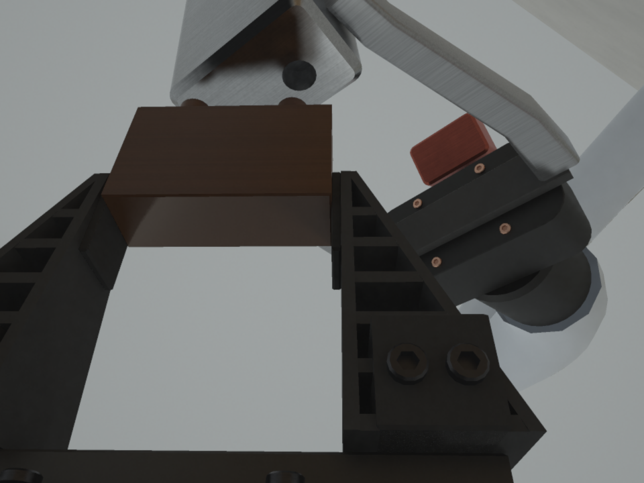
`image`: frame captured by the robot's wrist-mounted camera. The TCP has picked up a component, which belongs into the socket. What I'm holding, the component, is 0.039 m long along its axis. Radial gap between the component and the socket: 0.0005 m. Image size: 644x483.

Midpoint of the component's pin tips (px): [244, 109]
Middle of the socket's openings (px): [264, 101]
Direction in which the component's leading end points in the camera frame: [0.02, -0.77, 0.63]
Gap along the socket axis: 9.5 mm
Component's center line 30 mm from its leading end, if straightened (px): [242, 195]
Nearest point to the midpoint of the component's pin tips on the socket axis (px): [264, 123]
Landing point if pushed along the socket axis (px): [245, 87]
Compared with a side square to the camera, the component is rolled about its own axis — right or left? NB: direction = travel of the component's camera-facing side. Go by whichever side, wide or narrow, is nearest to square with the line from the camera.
Left
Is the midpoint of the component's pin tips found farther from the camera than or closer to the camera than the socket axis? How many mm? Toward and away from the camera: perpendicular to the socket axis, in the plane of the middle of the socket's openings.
Closer, 4.1 mm
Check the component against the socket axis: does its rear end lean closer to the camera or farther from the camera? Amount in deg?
Closer, 1 deg
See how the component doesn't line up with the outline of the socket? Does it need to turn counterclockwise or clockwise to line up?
counterclockwise
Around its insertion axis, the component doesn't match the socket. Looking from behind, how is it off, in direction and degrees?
Clockwise by 35°
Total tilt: 6 deg
